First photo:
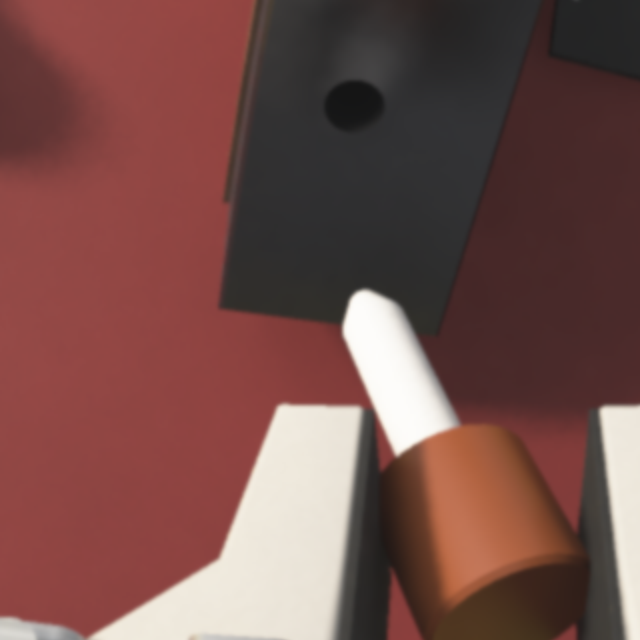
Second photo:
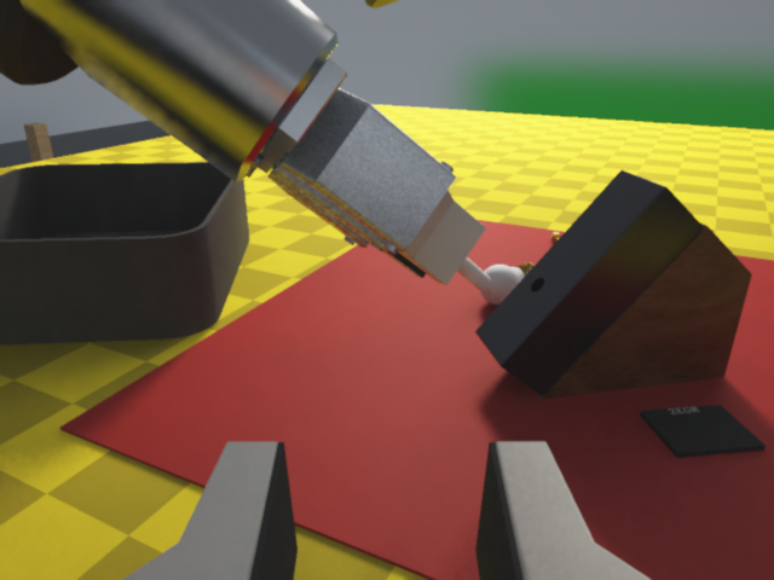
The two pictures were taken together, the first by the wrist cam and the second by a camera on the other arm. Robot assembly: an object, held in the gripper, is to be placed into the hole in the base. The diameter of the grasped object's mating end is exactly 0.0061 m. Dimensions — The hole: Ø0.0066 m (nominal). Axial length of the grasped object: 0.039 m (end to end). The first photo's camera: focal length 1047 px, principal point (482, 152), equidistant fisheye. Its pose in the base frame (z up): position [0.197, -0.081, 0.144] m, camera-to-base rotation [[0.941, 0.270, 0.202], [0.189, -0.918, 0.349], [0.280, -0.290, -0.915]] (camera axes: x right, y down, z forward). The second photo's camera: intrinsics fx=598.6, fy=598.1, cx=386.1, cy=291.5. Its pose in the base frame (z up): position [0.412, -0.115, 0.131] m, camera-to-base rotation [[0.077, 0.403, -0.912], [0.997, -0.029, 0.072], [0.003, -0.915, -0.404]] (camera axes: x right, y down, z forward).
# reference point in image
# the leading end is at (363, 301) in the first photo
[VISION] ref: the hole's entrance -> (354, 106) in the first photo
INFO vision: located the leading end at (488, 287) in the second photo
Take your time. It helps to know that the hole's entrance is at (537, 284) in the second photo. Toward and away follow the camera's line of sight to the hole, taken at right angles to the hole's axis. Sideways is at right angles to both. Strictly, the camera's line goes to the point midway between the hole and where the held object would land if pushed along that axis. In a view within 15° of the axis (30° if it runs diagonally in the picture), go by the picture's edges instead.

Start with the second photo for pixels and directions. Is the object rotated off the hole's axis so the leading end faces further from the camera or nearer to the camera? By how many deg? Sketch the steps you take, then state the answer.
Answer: If it were straight, the object would be seen about 59° from end-on
It's seen about 45° from end-on
Its back end leans 59 - 45 = 14° nearer to the camera, so its leading end points further from the camera
Final answer: 14 degrees further
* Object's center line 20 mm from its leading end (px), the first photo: (430, 443)
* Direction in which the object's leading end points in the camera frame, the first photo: [-0.37, -0.51, 0.78]
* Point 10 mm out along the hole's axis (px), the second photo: (520, 270)
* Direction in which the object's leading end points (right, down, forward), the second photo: [0.64, 0.46, 0.62]
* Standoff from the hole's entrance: 17.2 mm
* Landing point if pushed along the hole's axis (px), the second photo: (518, 311)
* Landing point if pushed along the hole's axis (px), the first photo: (357, 202)
